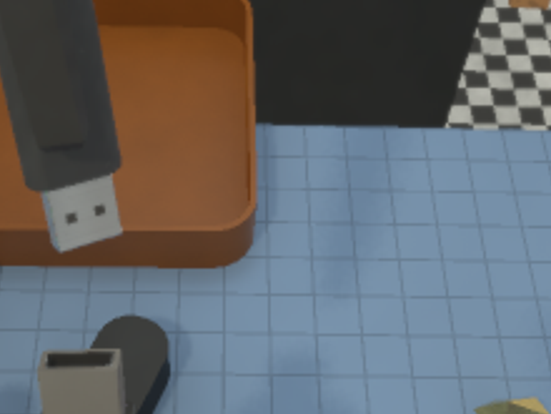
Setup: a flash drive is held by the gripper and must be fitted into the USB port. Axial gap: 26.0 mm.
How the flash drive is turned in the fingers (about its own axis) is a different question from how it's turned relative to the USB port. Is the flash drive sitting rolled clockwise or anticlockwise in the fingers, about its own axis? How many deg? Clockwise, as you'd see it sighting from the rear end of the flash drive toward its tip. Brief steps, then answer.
Across its tip, its midline runs from (55, 249) to (118, 230)
Square in the fingers, that would run from (54, 243) to (120, 235)
So it's rolled about 26° anticlockwise
So: Anticlockwise, 26°

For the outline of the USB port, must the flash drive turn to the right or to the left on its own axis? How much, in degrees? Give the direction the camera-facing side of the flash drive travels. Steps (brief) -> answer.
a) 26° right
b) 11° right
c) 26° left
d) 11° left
Across its tip, its midline runs from (55, 249) to (118, 230)
Matched to the USB port, that would run from (54, 243) to (120, 235)
So it's rolled about 26° to the right
So: c

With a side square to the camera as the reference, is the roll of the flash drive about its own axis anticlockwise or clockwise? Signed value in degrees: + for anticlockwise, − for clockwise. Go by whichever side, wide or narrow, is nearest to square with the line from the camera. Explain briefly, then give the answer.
Across its tip, its midline runs from (55, 249) to (118, 230)
Square to the camera, that would run from (54, 246) to (120, 233)
So it's rolled about 15° anticlockwise
So: +15

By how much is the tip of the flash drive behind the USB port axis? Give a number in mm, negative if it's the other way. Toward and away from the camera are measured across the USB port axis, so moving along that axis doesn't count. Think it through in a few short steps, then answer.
Tip at (87, 239), USB port at (79, 359)
Gap along the axis ≈ 26.0 mm
Pushed straight in, it lands at (100, 364)
Its miss has a component of 6.6 px toward the viewer
Scale that way ≈ 2.65 px/mm
Offset = 6.6 / 2.65 = 2.5 mm
So: -2.5
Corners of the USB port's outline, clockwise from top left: (49, 354), (113, 352), (110, 365), (44, 367)
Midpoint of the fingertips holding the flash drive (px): (73, 128)
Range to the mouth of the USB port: 18.5 cm
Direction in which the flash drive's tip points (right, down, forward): [0.12, 0.89, 0.45]
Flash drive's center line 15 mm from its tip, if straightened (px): (79, 159)
